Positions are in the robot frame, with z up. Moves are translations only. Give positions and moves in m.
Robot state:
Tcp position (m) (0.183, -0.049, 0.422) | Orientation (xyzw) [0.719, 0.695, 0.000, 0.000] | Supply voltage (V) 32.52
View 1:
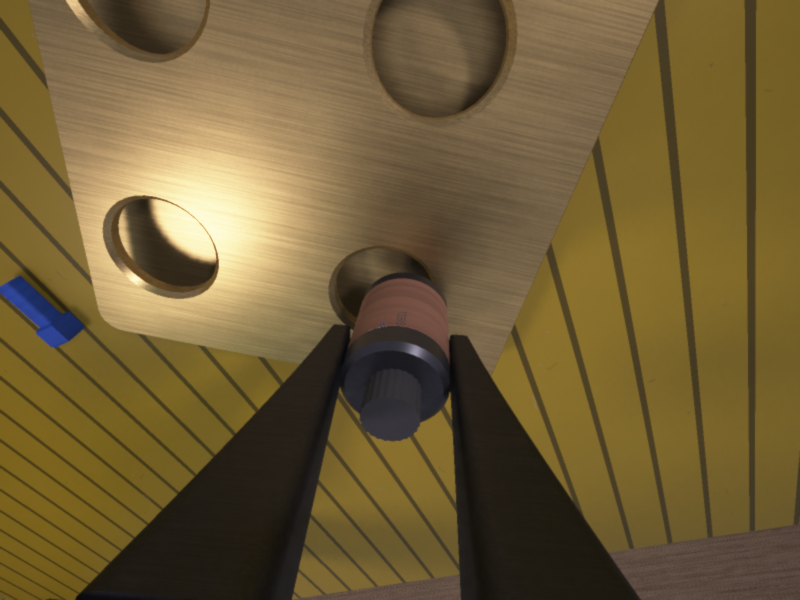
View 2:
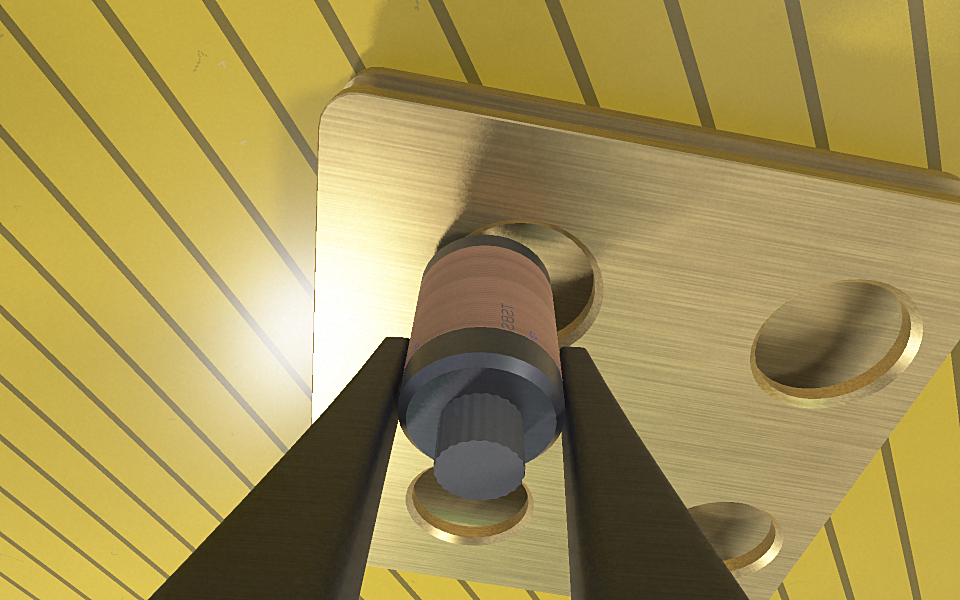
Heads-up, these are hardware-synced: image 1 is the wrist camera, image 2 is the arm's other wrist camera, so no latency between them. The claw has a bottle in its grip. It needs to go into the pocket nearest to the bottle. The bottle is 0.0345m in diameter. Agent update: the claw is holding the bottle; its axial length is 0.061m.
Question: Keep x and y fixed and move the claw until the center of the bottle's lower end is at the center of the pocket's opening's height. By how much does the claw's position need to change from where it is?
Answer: (0.000, 0.000, -0.002)
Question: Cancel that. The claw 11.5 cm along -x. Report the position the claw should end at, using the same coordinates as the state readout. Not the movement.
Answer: (0.068, -0.049, 0.422)
